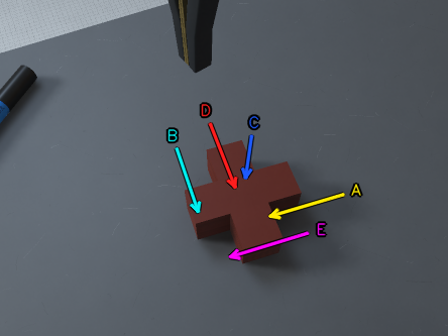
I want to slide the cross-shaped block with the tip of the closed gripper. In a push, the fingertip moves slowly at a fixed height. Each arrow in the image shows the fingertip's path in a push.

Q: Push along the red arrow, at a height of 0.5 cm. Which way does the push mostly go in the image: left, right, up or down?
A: down

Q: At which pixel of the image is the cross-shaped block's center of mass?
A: [242, 200]

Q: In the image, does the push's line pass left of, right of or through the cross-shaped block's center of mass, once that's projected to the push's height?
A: Through it

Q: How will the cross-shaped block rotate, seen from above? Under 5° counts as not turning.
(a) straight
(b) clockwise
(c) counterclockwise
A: a
